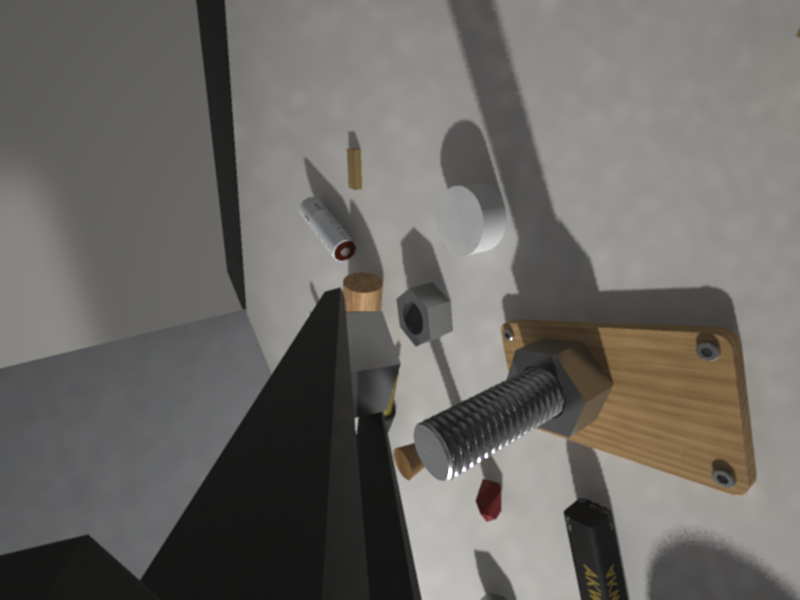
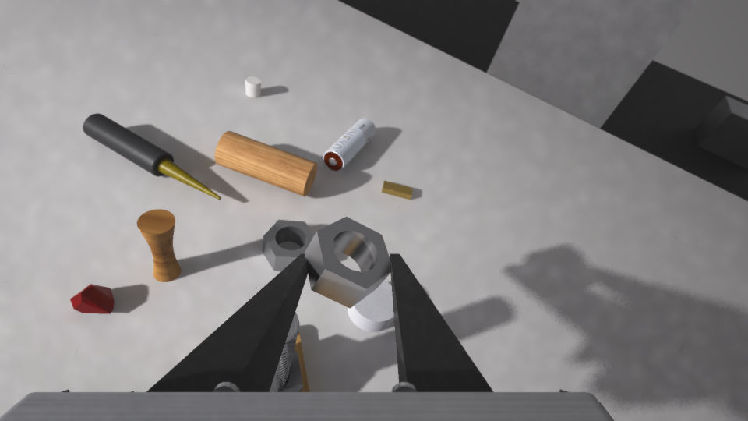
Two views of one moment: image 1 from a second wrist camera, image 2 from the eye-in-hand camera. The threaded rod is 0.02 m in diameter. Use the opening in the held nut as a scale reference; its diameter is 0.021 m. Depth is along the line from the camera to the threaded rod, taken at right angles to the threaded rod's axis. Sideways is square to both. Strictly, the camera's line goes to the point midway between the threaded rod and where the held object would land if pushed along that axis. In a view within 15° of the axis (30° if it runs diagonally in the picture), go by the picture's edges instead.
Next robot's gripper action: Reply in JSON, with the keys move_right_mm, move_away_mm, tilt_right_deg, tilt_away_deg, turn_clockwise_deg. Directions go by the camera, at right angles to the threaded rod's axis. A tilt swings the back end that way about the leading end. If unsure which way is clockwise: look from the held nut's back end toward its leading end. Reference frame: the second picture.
{"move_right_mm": -22.3, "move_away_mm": -27.8, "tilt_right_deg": -12, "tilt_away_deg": 0, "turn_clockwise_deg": 0}
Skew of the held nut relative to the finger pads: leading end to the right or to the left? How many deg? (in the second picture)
Left, 25.7°
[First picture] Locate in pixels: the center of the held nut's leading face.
[370, 357]
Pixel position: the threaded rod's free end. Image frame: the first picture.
[430, 452]
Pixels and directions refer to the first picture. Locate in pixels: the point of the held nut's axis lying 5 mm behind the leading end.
[357, 359]
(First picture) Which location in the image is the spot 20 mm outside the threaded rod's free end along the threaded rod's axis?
[375, 481]
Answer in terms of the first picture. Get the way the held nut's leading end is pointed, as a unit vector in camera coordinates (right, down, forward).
[0.83, -0.05, 0.56]
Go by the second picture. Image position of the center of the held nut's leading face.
[340, 271]
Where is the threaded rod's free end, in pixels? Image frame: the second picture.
[275, 322]
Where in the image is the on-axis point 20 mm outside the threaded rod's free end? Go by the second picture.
[278, 296]
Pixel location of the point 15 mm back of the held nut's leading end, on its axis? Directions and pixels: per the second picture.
[353, 253]
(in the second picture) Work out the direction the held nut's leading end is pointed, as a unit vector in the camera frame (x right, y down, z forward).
[-0.43, 0.63, 0.64]
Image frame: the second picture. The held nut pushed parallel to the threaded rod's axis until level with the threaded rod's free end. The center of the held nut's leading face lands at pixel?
[338, 277]
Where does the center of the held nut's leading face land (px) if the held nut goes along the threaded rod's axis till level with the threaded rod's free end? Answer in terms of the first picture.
[382, 353]
